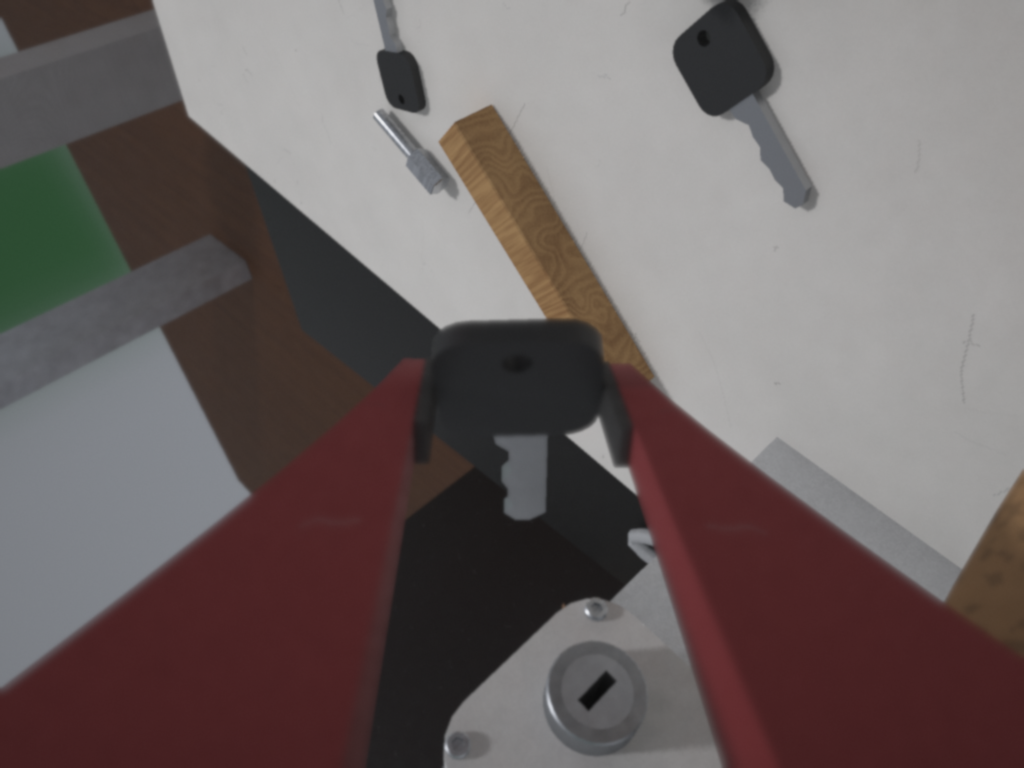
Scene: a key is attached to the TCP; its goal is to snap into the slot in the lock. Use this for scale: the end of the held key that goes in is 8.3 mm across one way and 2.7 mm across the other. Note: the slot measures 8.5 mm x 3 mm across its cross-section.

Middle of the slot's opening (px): (597, 690)
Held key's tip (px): (522, 512)
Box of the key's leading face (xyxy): [515, 506, 529, 519]
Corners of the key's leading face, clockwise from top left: (515, 506), (529, 506), (529, 519), (515, 519)
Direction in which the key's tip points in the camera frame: [0.04, 0.57, 0.82]
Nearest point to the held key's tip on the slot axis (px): (621, 634)
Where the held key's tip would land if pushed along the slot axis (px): (514, 581)
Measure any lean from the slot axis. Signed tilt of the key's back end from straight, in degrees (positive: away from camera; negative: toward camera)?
-5.2°
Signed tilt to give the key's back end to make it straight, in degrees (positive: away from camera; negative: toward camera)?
+5.2°
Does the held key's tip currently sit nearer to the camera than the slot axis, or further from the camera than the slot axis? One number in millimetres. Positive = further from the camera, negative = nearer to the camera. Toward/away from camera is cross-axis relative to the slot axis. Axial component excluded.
17.3
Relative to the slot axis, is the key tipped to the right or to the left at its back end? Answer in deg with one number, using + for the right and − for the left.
-2.9
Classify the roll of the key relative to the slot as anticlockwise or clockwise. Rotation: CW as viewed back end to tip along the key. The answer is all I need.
Clockwise
